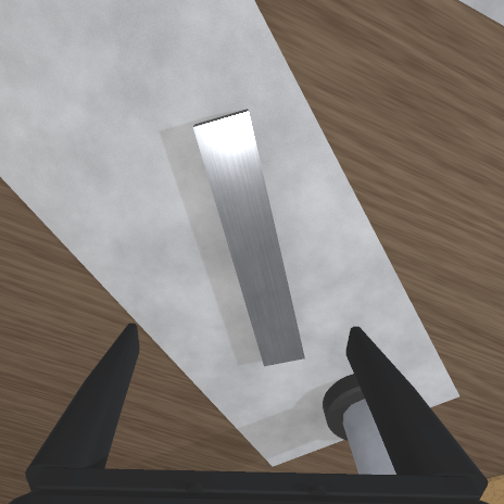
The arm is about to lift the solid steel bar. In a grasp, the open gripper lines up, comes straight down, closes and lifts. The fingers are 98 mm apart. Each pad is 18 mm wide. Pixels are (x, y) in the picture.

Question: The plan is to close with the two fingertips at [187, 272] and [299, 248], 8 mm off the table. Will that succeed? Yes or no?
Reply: Yes
